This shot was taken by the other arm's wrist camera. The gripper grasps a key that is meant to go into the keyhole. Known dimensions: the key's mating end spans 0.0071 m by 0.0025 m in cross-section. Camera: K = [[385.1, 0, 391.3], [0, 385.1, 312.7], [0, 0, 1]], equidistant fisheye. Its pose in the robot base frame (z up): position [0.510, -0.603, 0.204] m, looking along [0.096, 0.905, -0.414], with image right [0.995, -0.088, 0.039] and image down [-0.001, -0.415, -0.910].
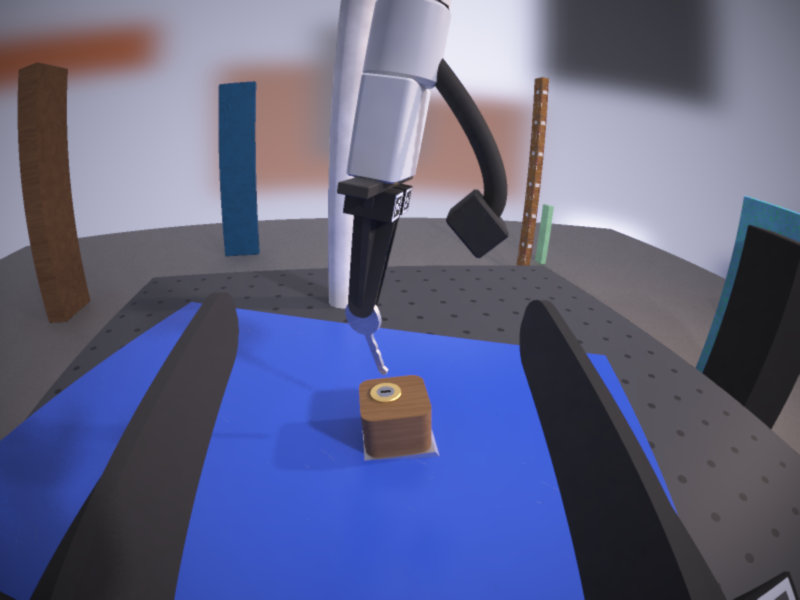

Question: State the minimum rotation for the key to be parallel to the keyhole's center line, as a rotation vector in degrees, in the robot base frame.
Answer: [8, 14, 1]
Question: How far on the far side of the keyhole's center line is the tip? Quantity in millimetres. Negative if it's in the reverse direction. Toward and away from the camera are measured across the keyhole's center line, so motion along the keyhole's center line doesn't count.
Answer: 7.2
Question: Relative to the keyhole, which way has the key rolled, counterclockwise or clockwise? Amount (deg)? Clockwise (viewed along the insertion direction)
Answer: Can't tell exactly from this view: somewhere between 60 degrees clockwise and 19 degrees clockwise. I'd look again from closer, or from another side.
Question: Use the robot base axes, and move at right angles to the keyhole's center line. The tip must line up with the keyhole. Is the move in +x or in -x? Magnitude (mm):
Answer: -x, 0.7 mm
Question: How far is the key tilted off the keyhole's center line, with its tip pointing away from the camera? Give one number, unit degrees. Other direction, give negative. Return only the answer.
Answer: -8
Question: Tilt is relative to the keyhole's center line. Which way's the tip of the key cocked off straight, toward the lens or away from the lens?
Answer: Toward
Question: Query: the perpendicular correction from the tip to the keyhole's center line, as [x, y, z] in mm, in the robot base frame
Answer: [-0.7, -7.2, -0.1]
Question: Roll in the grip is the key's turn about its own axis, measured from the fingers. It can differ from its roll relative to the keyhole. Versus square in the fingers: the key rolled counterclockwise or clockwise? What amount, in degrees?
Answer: Unclear from this view: somewhere between 28 degrees clockwise and 12 degrees counterclockwise. A closer look or another angle would help.
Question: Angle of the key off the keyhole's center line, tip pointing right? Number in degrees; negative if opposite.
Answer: 15
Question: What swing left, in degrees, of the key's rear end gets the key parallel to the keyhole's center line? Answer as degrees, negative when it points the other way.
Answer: -15
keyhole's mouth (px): (385, 391)
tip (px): (384, 374)
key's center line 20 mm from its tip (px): (375, 350)
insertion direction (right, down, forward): [0.06, 0.90, 0.42]
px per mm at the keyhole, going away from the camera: 0.8
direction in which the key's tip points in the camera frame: [0.32, 0.90, 0.29]
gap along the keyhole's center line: 10.3 mm
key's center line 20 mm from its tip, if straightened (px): (382, 350)
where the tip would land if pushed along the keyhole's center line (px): (385, 385)
